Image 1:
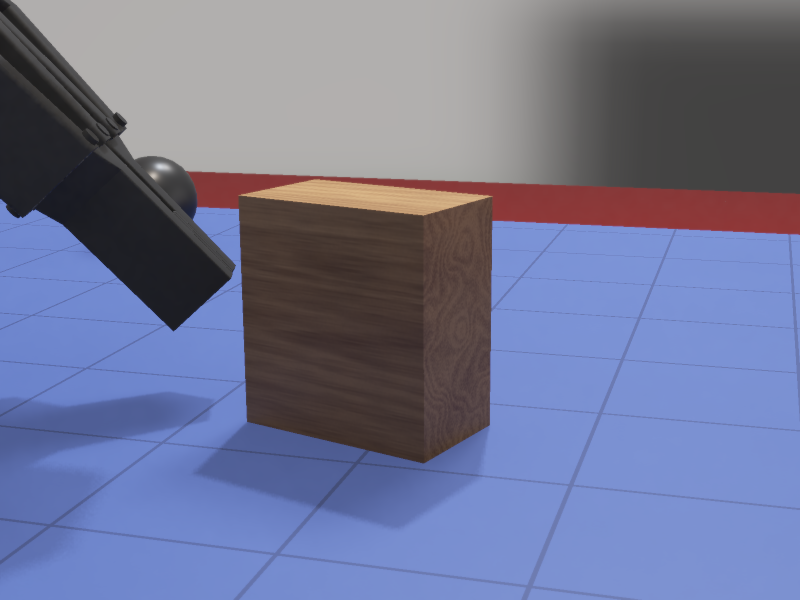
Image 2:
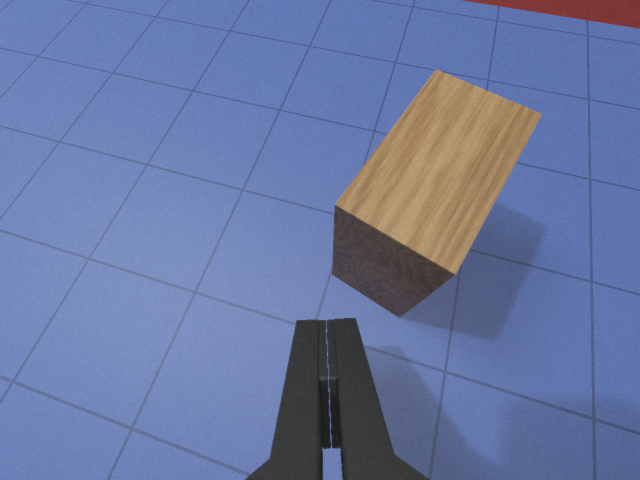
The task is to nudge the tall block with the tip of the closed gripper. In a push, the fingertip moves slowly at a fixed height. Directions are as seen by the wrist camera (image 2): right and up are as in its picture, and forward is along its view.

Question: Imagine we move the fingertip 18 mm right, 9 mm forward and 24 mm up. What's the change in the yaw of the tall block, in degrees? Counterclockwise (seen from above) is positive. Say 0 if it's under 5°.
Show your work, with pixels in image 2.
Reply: The push goes from (327, 350) to (378, 270).
In image 2, it goes mostly up.
The center of mass is at (415, 211). Projected to the push's height, it's at (412, 215).
The push's line passes through the center of mass.
Pushing up, through the center of mass, slides it with almost no turn.
Answer: 0
